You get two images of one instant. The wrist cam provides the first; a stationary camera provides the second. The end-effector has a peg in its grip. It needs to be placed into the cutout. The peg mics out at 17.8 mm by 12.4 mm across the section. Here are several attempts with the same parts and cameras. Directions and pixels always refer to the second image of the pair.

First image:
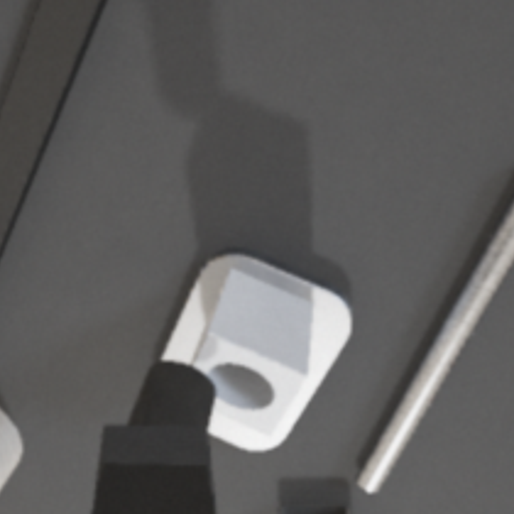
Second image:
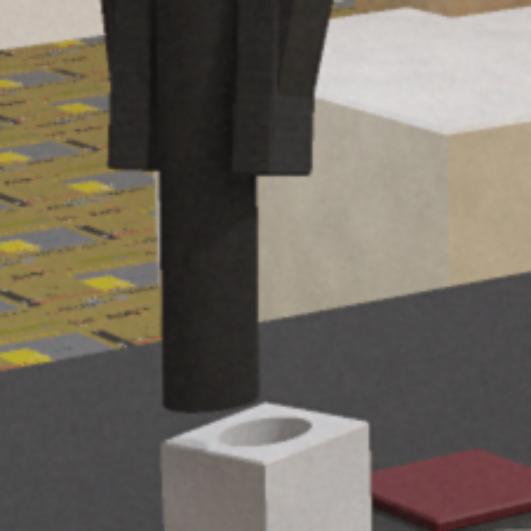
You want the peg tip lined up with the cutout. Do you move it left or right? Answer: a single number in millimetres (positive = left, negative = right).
-8.1

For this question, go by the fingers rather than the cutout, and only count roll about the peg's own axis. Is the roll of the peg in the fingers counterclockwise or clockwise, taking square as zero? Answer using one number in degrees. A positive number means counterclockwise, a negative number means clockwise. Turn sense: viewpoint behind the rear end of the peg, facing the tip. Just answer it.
-21

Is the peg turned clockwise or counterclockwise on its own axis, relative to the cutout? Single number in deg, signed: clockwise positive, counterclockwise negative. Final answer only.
1

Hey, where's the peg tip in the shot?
(211, 400)

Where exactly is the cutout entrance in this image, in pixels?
(265, 431)

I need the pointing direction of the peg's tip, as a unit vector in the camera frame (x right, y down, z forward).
[0.02, 0.96, 0.29]

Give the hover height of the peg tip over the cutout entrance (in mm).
8.7

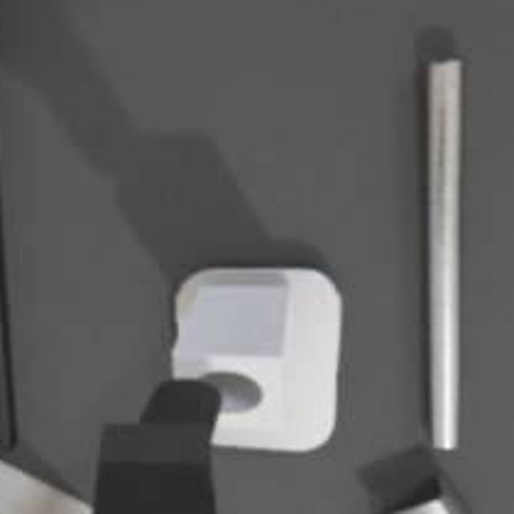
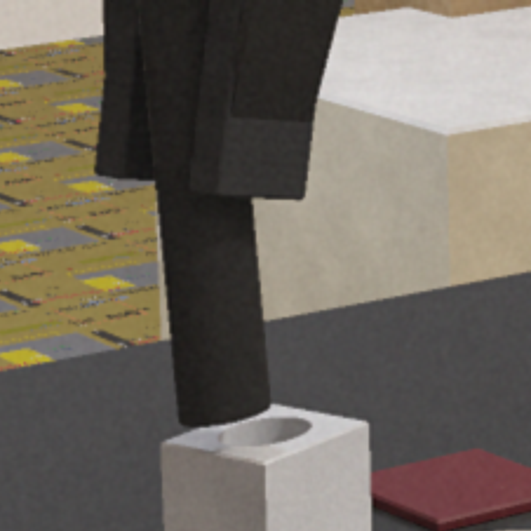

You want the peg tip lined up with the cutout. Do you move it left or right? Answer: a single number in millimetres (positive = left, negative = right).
-6.1

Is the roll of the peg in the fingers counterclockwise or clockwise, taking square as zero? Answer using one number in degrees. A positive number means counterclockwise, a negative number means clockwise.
9

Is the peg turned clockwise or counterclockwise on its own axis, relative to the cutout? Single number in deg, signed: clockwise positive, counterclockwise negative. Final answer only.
-3

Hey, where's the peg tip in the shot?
(225, 413)

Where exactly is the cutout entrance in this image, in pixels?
(265, 431)

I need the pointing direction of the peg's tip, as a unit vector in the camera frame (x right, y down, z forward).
[0.10, 0.96, 0.27]

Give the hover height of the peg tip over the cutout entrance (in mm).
5.2

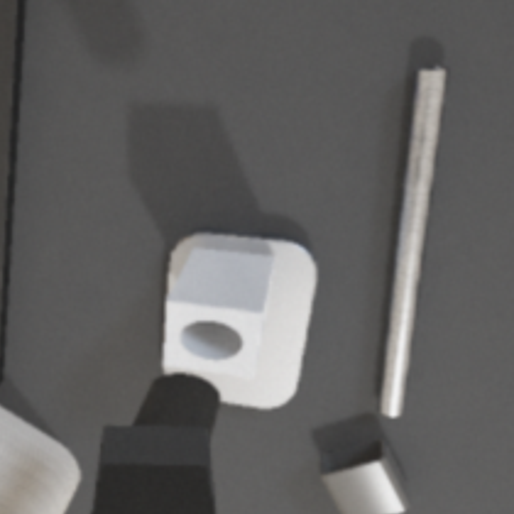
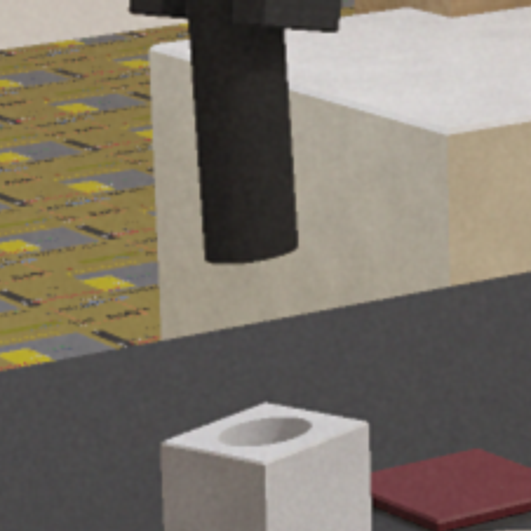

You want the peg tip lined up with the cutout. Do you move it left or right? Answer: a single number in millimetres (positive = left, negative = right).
-1.1

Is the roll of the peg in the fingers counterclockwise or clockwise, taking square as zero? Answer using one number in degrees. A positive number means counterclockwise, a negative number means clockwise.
0

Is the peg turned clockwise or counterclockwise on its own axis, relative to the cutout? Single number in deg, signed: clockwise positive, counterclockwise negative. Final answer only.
-2

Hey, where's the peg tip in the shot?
(251, 252)

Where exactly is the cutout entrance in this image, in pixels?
(265, 431)

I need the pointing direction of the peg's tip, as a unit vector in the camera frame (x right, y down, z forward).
[0.07, 0.96, 0.29]

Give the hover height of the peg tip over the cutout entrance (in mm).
29.3

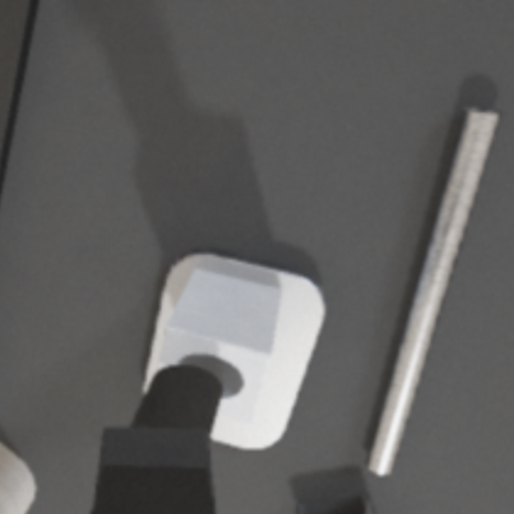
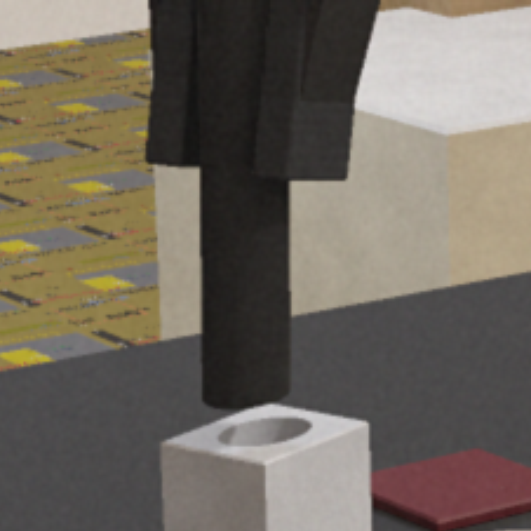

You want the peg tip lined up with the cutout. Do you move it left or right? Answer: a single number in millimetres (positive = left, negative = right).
-2.7

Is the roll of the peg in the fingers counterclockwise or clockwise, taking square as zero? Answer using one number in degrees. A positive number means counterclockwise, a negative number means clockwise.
0

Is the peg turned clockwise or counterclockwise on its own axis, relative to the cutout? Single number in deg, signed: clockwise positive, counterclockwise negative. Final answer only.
-10

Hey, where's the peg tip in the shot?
(246, 393)

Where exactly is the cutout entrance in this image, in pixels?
(265, 431)

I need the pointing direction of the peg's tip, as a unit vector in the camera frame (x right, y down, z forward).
[0.01, 0.94, 0.34]

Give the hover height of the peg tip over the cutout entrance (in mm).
7.2

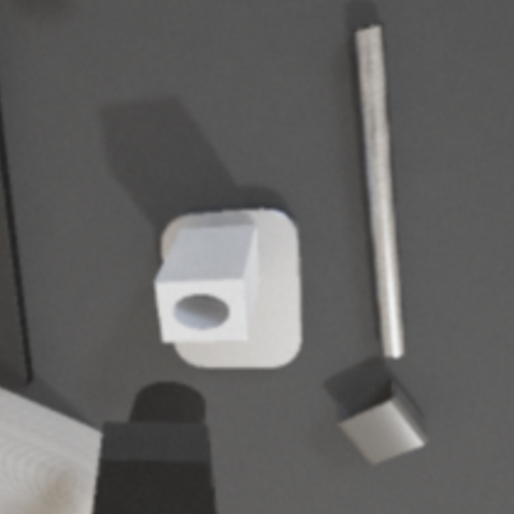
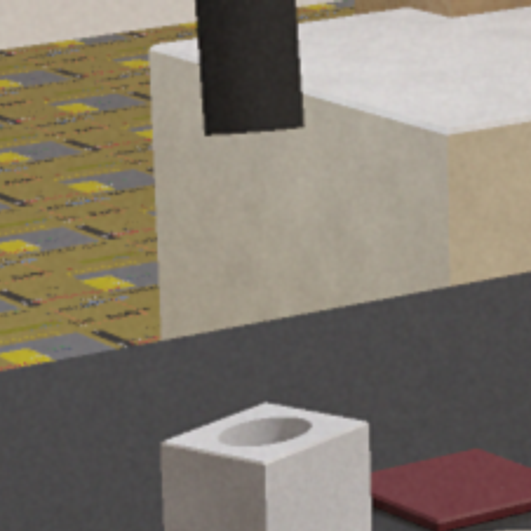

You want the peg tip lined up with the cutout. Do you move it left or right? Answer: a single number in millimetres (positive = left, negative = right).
0.0

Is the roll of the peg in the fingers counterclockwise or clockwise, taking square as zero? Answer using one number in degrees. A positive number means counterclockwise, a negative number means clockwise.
0

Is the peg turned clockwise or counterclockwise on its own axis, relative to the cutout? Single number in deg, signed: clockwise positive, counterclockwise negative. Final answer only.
7

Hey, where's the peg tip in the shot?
(254, 131)

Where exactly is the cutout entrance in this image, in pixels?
(265, 431)

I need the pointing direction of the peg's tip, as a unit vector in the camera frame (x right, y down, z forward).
[0.07, 0.99, 0.14]

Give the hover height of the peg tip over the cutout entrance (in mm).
47.9
